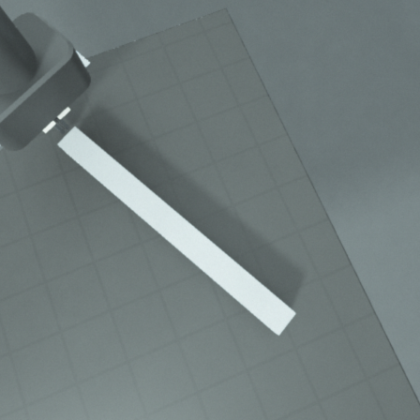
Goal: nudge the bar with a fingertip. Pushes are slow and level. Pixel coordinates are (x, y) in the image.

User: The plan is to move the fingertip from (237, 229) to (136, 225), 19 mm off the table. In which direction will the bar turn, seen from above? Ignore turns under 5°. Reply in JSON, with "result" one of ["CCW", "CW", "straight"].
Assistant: {"result": "straight"}
